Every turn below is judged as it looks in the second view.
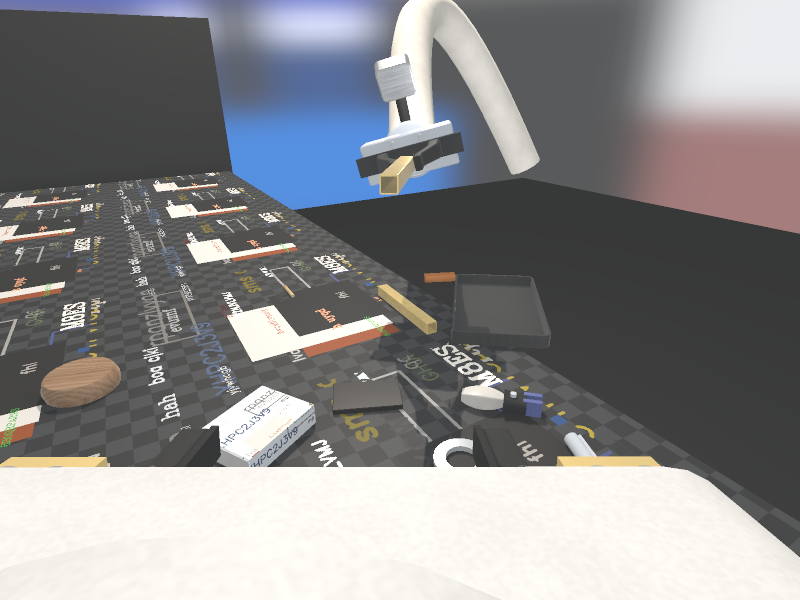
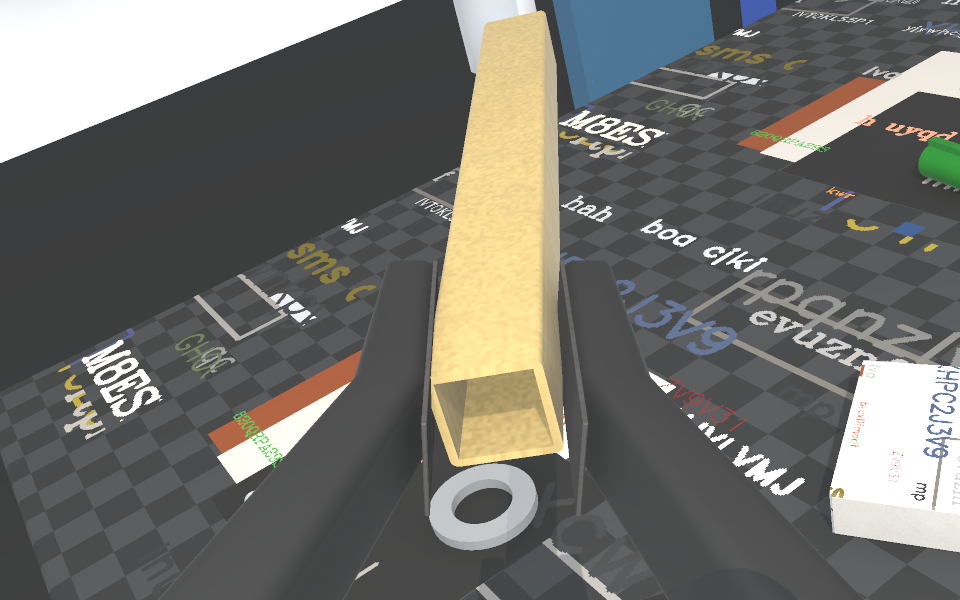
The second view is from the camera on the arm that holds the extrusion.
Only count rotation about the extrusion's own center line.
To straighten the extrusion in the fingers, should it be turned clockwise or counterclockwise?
clockwise
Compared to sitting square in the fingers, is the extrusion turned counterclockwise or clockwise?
counterclockwise
